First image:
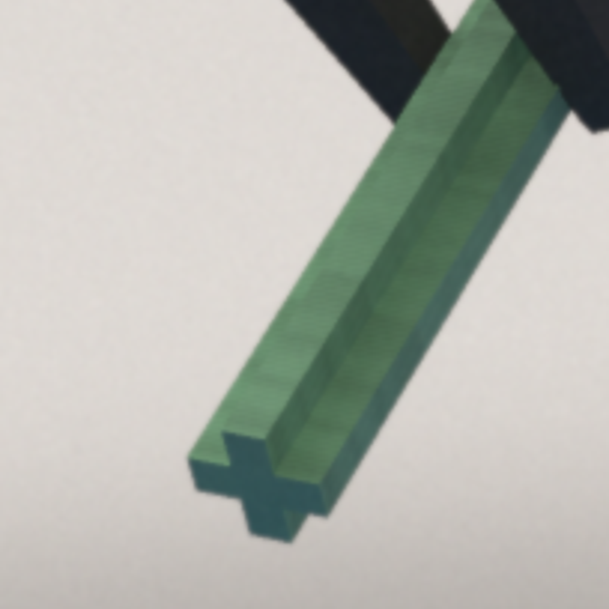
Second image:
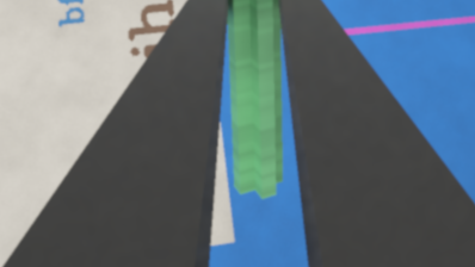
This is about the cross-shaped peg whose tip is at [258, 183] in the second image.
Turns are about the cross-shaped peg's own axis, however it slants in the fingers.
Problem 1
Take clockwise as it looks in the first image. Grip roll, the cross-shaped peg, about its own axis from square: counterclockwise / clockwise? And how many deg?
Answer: clockwise, 25°
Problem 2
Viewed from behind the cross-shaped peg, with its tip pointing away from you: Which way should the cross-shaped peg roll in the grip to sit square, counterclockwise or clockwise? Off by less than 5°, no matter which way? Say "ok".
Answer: clockwise
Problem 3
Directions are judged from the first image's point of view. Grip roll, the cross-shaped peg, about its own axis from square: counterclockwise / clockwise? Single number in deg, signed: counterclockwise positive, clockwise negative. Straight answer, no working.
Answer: -25
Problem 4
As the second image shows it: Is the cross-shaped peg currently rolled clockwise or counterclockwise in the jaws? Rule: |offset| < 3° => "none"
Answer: counterclockwise
